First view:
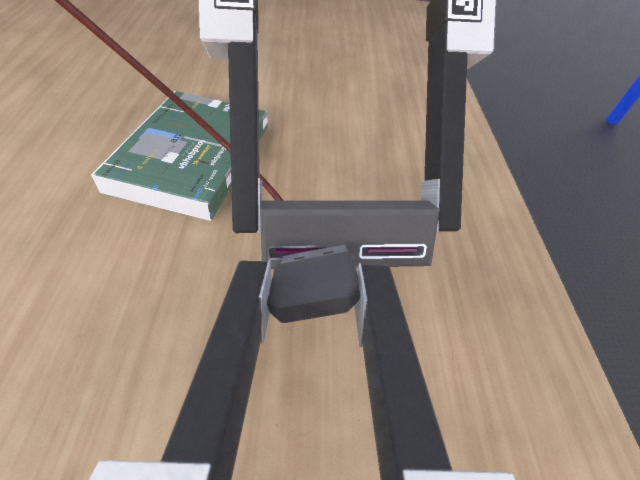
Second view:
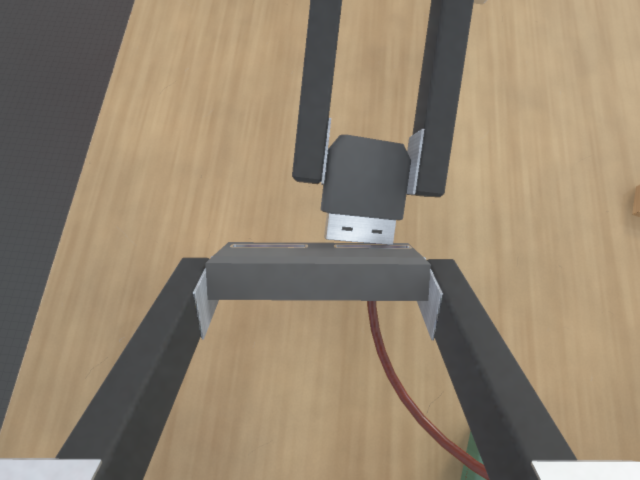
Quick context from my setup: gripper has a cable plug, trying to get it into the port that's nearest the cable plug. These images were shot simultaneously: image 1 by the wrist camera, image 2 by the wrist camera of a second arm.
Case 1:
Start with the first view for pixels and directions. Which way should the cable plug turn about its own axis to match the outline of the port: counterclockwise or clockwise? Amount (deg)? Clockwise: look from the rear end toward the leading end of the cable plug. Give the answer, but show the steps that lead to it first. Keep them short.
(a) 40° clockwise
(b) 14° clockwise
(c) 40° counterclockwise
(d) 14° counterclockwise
Across its leading end, its midline runs from [283, 259] to [346, 248]
Matched to the port, that would run from [282, 253] to [347, 255]
So it's rolled about 14° counterclockwise
Answer: b
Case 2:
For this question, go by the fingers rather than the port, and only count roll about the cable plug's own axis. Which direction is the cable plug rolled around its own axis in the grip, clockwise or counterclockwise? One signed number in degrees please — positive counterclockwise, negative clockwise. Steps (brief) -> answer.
Across its leading end, its midline runs from [283, 259] to [346, 248]
Square in the fingers, that would run from [282, 252] to [347, 255]
So it's rolled about 14° counterclockwise
Answer: +14
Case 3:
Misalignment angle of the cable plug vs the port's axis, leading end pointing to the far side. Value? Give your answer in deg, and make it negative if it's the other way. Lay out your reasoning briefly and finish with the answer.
If it were straight, the cable plug would be seen about 25° from end-on
It's seen about 29° from end-on
Its rear end leans 29 - 25 = 4° to the far side, so its leading end points to the near side
Answer: -4
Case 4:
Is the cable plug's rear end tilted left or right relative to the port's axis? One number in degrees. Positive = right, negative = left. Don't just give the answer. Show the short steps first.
Leading end at [315, 254]
30 mm back along its center line: [313, 292]
If it were straight, that would be at [322, 286]
The difference has a component of 9.6 px left
At about 2.63 px/mm, that's 9.6 / 2.63 = 3.7 mm
Its rear end leans asin(3.7 / 30) = 7° that way, so its leading end points right
Answer: -7
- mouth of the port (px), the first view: [302, 252]
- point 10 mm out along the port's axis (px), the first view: [303, 262]
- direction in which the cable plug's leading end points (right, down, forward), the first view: [0.01, -0.45, 0.89]
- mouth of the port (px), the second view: [372, 246]
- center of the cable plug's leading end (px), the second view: [358, 241]
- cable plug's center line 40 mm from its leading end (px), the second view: [371, 143]
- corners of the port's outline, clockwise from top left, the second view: [336, 245], [407, 245], [410, 248], [336, 247]
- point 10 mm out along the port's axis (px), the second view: [373, 222]
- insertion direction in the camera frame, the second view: [-0.01, 0.98, 0.20]
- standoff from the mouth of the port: 2.0 mm
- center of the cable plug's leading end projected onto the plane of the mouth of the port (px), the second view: [358, 246]
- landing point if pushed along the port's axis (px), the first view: [314, 252]
